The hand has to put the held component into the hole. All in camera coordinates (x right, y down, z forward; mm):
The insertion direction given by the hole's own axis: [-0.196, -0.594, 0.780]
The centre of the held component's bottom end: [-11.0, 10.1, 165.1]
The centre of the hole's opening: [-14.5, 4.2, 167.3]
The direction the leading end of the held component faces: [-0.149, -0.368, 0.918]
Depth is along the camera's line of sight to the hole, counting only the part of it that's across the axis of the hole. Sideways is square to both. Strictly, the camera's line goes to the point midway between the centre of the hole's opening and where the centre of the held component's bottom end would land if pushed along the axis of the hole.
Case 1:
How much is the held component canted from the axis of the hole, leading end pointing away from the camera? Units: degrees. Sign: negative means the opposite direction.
+15.5
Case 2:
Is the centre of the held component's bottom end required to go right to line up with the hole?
No
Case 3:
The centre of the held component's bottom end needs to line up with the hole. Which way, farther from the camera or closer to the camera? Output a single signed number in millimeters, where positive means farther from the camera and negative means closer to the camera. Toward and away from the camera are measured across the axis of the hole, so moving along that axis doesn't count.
-3.7
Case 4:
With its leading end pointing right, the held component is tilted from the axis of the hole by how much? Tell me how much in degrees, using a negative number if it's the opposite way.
+0.6
